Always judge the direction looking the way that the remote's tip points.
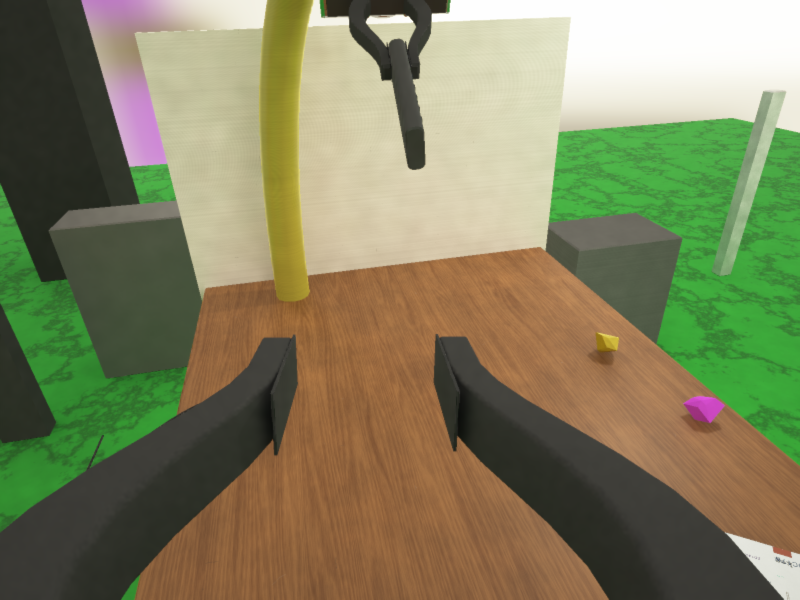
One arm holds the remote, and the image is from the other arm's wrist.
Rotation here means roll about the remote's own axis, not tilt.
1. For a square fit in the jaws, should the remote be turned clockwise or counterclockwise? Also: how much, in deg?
5° counterclockwise
